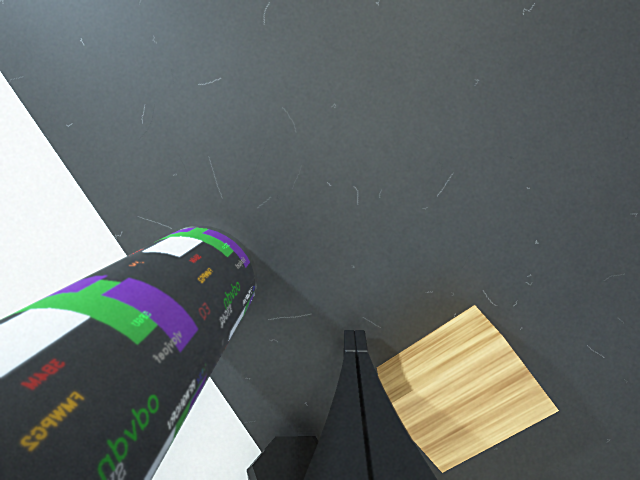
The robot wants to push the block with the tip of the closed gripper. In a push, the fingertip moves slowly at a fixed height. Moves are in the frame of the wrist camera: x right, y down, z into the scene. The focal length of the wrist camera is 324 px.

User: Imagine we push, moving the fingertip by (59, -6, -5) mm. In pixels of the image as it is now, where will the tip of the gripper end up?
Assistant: (475, 337)

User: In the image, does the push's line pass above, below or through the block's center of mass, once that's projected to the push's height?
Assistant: Above it

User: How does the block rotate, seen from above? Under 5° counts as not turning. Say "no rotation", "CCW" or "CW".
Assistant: CW

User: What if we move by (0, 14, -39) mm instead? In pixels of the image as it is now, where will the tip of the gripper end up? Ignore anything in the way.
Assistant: (364, 416)

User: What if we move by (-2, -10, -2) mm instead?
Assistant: (350, 327)

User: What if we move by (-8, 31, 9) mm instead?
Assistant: (337, 398)

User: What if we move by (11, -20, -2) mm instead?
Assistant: (375, 308)

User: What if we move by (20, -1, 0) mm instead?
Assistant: (392, 345)

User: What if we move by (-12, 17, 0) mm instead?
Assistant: (330, 380)

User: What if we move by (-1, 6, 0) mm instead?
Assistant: (352, 359)
